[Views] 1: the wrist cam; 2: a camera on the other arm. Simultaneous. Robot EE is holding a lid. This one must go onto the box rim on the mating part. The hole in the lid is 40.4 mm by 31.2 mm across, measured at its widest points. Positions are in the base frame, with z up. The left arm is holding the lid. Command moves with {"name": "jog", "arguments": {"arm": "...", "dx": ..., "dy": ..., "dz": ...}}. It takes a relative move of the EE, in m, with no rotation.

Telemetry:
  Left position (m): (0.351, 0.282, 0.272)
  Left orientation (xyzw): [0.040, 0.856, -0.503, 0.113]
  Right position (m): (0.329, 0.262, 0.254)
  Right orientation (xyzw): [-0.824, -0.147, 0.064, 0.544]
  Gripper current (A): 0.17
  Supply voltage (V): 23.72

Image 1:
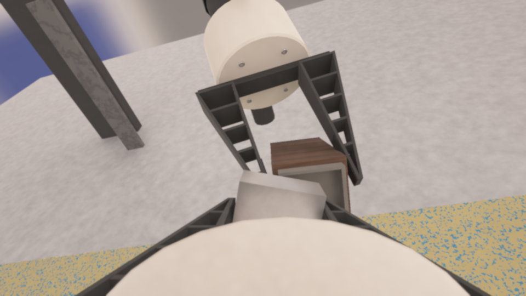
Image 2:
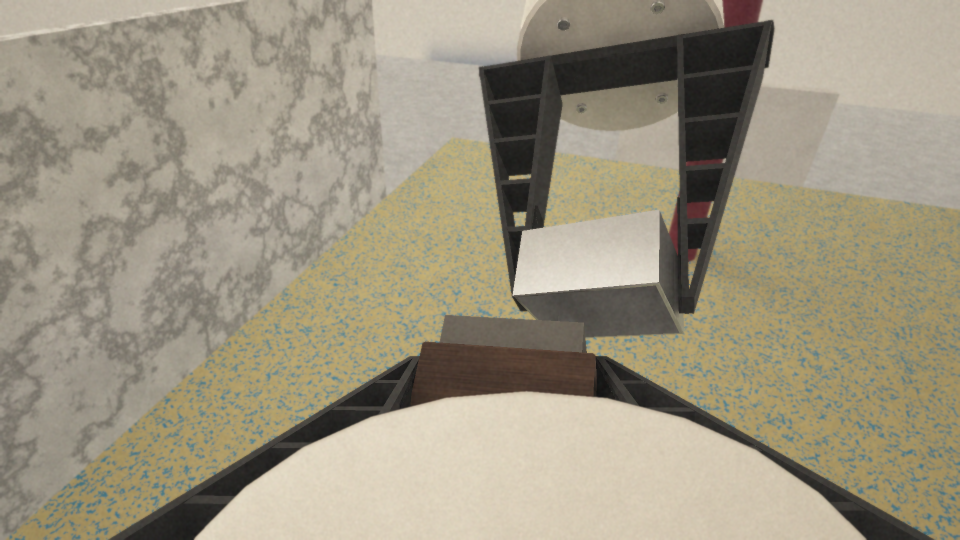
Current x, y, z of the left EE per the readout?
(0.351, 0.282, 0.272)
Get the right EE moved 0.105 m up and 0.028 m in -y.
{"name": "jog", "arguments": {"arm": "right", "dx": 0.000, "dy": -0.028, "dz": 0.105}}
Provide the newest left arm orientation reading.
[0.040, 0.856, -0.503, 0.113]
